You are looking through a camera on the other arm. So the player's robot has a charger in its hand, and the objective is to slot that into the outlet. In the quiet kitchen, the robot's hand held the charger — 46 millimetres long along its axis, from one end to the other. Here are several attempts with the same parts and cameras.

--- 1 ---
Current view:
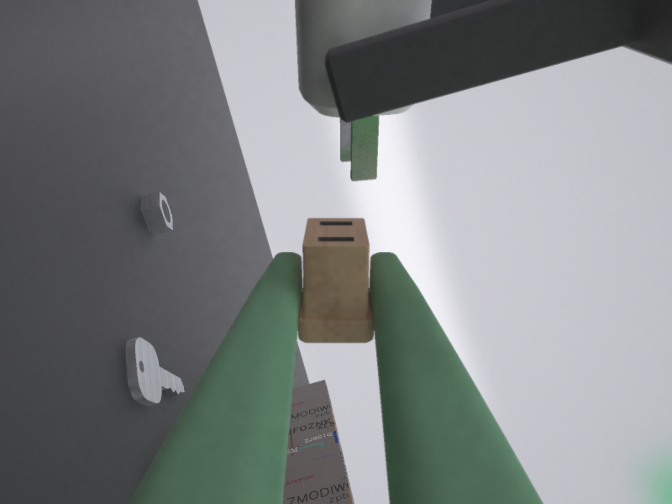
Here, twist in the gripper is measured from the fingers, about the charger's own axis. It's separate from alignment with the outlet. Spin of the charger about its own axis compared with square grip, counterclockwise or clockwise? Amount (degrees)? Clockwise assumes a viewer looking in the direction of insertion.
11 degrees counterclockwise
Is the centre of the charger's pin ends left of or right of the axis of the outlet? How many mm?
5.3 mm right
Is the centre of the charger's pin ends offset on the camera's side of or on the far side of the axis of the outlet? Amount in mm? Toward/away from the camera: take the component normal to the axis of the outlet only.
10.6 mm to the far side
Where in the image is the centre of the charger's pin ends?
(357, 170)
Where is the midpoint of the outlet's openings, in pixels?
(335, 230)

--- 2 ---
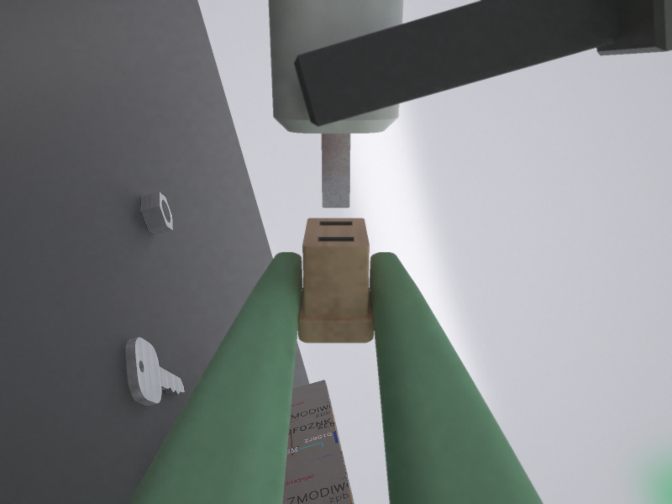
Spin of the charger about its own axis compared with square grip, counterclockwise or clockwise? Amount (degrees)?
0 degrees
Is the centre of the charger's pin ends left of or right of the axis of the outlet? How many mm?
0.0 mm
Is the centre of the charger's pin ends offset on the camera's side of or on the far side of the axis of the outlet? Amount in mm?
0.0 mm
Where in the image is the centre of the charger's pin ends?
(336, 200)
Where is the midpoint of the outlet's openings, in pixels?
(335, 230)

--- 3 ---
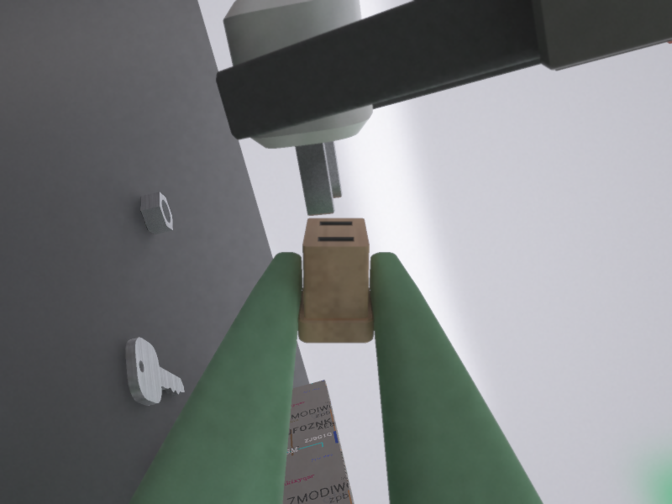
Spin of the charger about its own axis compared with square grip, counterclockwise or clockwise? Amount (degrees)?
14 degrees counterclockwise
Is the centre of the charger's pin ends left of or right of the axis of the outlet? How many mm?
2.4 mm left
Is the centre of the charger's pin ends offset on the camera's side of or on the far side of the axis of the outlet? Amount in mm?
1.4 mm to the far side
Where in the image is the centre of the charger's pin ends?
(326, 205)
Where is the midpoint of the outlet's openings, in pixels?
(335, 230)

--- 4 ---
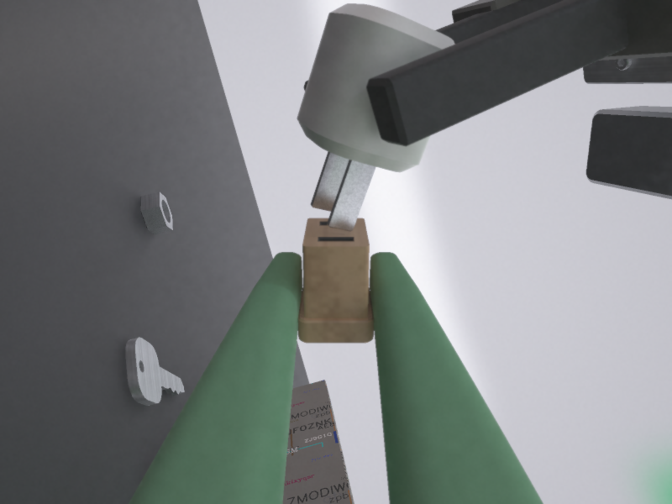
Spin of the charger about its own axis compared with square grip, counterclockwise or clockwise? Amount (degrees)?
2 degrees counterclockwise
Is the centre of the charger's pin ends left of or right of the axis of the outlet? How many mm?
1.4 mm left
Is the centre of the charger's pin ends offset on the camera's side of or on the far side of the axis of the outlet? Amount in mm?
1.4 mm to the far side
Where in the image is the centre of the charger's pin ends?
(330, 218)
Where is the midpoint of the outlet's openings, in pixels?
(335, 230)

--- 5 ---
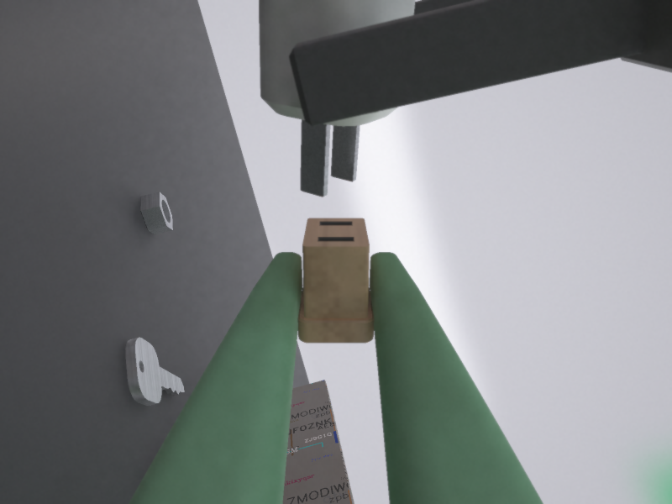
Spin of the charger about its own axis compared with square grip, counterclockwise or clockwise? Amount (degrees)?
32 degrees clockwise
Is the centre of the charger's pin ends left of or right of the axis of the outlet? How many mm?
1.6 mm left
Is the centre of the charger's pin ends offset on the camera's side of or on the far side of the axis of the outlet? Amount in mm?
2.5 mm to the camera's side
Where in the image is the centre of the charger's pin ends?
(329, 186)
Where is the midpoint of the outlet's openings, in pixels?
(335, 230)

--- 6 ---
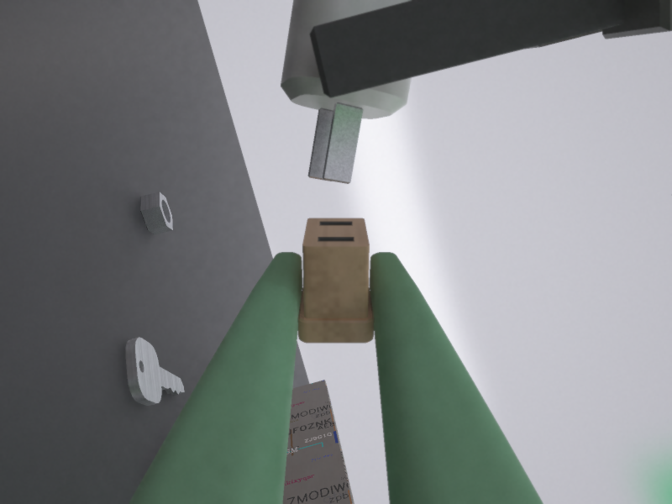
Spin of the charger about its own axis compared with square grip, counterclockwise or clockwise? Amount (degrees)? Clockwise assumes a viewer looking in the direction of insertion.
16 degrees counterclockwise
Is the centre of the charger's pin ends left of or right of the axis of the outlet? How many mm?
1.9 mm left
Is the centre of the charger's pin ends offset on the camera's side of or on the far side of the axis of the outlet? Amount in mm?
0.0 mm
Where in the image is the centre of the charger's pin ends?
(328, 180)
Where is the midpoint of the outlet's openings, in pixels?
(335, 230)

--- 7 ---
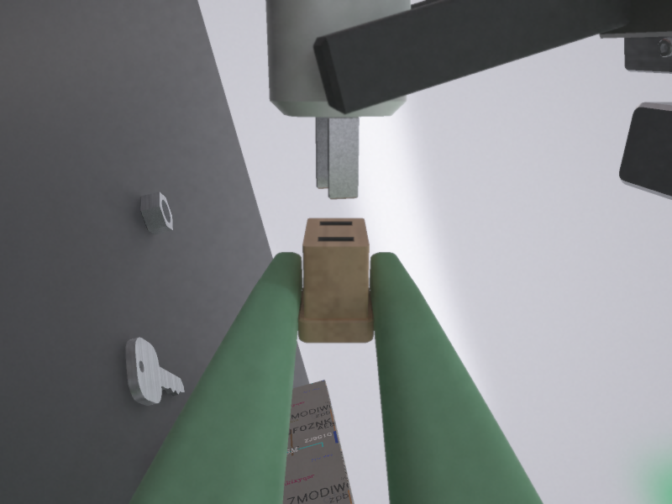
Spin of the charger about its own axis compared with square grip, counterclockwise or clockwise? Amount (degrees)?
1 degree counterclockwise
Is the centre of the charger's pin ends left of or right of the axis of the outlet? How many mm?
0.0 mm
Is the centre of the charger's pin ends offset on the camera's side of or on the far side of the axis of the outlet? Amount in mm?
6.5 mm to the camera's side
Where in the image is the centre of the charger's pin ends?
(336, 193)
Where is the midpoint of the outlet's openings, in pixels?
(335, 230)

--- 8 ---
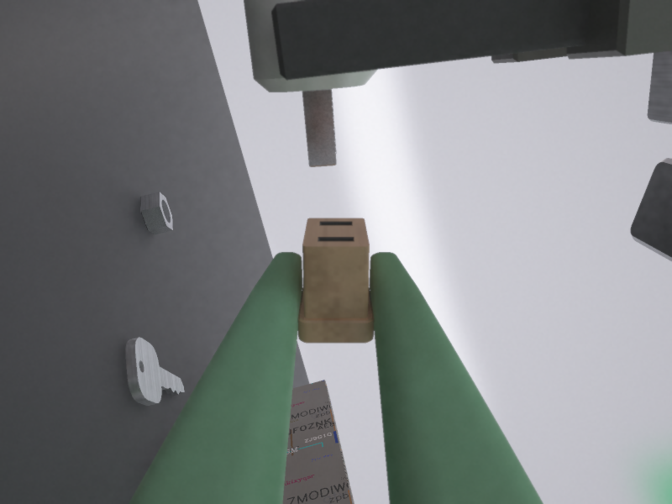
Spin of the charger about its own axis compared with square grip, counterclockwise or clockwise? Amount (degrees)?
0 degrees
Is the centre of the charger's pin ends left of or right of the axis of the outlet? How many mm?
2.9 mm left
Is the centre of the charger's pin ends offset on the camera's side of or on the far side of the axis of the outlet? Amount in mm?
4.2 mm to the far side
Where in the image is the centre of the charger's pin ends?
(323, 160)
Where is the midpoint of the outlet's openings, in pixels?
(335, 230)
